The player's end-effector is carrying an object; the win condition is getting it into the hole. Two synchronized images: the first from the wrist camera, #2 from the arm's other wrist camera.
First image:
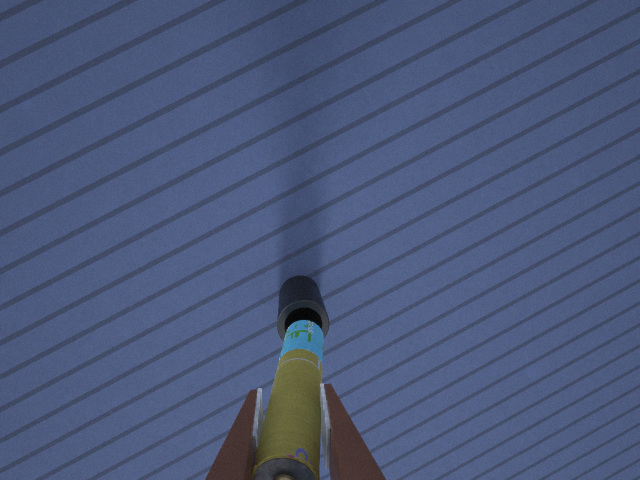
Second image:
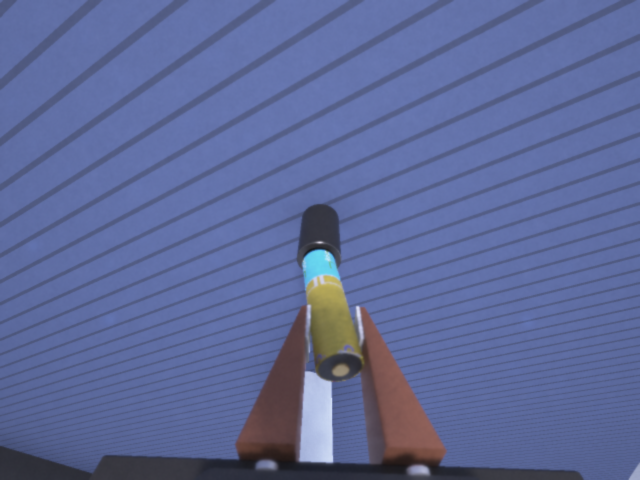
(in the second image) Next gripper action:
Tilt the object's rear end 8 deg left and 6 deg away from the camera, pivoting on its tip. Move the object 2.8 mm away from the camera. Then push it straight in.
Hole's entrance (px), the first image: (303, 325)
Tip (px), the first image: (304, 336)
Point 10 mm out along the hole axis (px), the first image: (304, 335)
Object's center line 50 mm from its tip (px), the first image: (291, 430)
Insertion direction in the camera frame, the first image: [-0.12, -0.17, 0.98]
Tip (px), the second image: (318, 263)
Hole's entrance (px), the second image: (318, 260)
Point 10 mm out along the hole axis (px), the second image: (318, 271)
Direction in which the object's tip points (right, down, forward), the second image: [-0.12, -0.52, 0.84]
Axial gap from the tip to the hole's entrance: 5.9 mm
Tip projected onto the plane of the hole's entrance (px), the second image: (318, 256)
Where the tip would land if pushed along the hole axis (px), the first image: (303, 330)
